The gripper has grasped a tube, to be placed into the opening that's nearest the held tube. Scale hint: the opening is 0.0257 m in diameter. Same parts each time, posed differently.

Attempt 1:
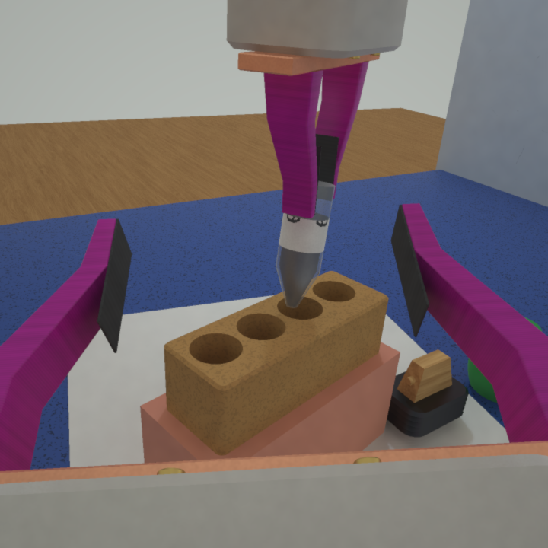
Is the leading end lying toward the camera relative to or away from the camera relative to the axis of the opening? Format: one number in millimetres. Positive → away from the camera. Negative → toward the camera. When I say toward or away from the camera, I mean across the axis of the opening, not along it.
-4
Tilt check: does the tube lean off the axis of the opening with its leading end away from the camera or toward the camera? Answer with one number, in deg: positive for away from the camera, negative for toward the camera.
-9.7
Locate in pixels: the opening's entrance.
(300, 307)
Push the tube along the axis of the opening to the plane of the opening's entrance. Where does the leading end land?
(291, 310)

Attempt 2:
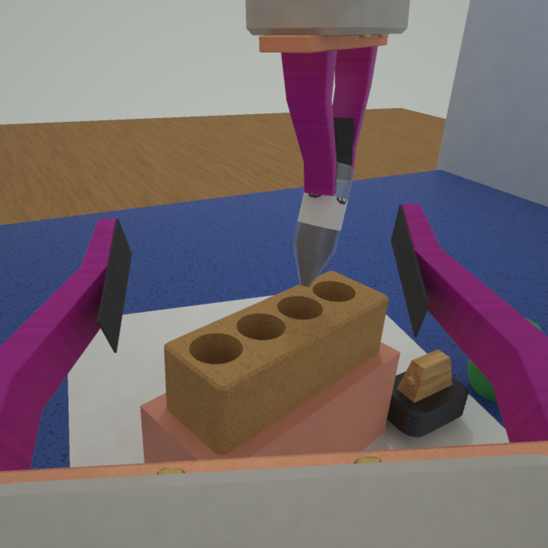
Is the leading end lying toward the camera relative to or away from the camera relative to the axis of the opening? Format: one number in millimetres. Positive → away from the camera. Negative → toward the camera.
5
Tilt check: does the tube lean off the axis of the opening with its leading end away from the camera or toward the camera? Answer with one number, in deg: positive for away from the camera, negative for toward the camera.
-18.9
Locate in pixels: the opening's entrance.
(300, 307)
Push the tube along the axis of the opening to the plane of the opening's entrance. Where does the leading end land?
(303, 303)

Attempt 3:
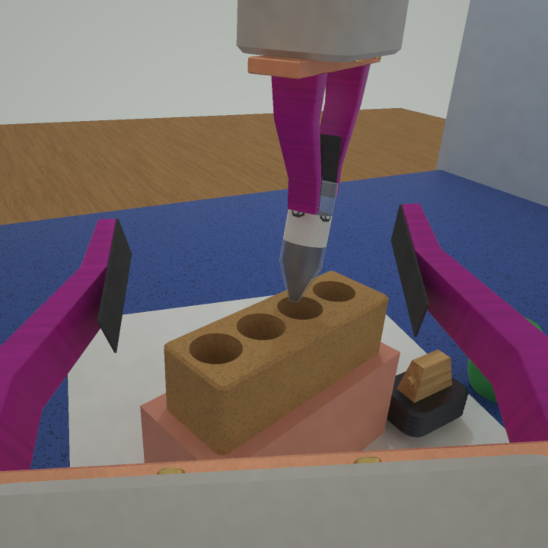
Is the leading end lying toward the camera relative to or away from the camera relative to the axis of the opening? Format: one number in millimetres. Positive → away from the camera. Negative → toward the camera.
4
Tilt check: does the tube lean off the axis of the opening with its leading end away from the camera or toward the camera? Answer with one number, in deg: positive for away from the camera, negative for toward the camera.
-13.5
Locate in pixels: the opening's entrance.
(300, 307)
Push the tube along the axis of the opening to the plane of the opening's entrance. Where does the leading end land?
(293, 303)
